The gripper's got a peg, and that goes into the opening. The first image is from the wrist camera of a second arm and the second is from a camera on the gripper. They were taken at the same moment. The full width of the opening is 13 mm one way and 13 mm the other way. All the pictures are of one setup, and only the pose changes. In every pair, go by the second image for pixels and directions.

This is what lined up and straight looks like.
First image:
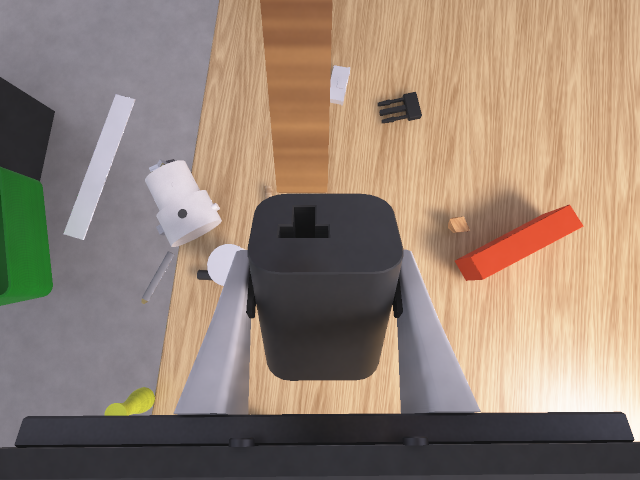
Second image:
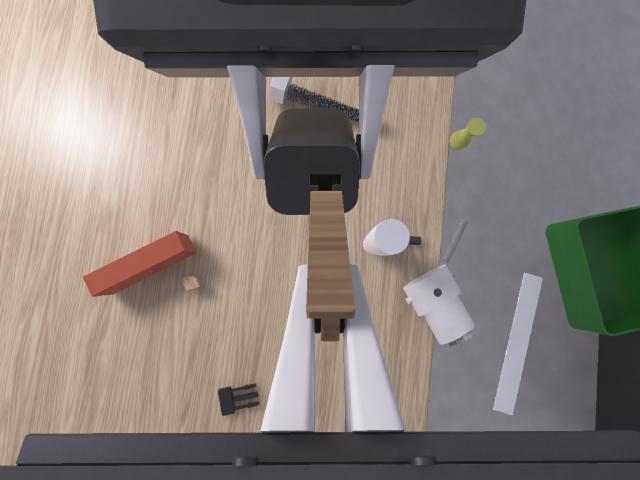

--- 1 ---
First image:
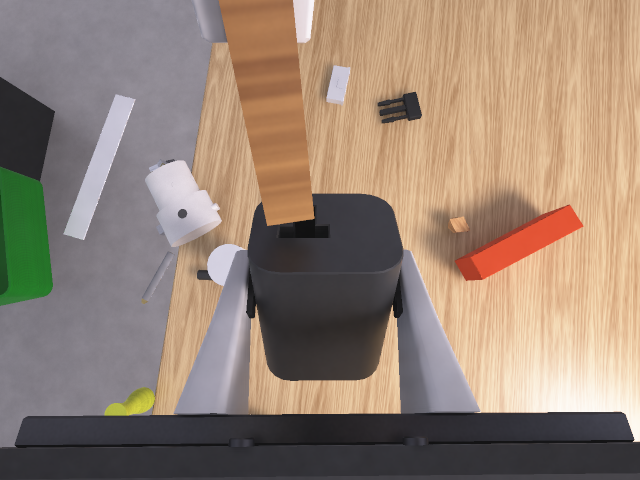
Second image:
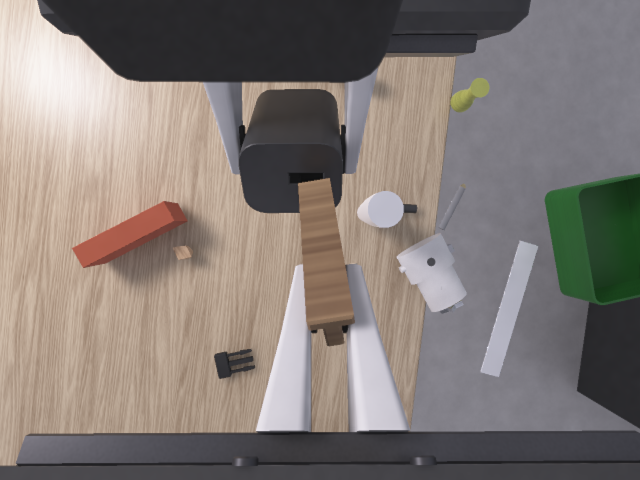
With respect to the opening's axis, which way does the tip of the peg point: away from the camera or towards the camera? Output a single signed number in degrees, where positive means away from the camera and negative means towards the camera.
0.5
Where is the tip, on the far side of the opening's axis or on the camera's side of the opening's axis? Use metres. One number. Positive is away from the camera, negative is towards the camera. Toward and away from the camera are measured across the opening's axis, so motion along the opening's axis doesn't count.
-0.0008
